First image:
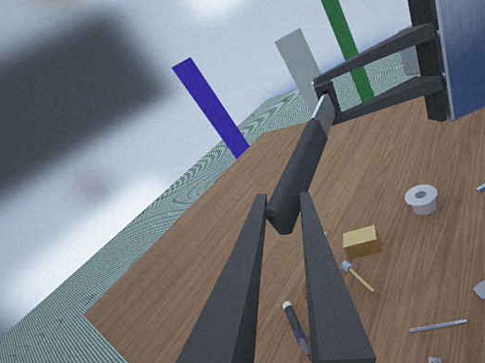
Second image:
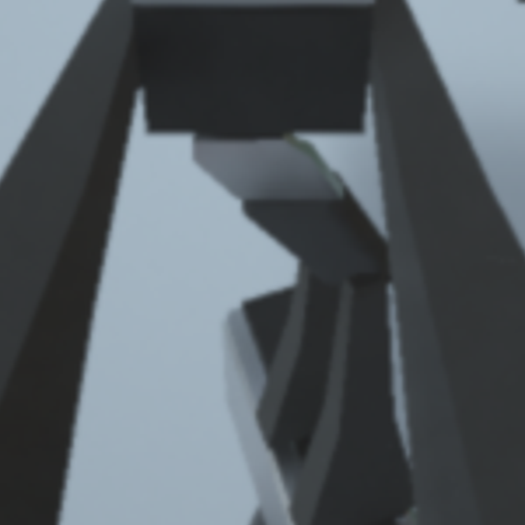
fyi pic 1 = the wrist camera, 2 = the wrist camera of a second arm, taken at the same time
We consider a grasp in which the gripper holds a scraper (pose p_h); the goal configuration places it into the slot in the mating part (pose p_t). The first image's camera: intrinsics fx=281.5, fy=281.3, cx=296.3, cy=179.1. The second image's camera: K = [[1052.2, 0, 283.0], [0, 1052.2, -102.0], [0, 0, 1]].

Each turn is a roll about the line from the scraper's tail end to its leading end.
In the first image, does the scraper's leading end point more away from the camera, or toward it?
away
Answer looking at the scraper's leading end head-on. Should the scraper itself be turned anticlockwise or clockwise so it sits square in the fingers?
anticlockwise
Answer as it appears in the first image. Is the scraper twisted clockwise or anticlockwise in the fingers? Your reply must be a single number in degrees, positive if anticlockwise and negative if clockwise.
+28
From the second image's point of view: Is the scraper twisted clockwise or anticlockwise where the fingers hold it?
clockwise
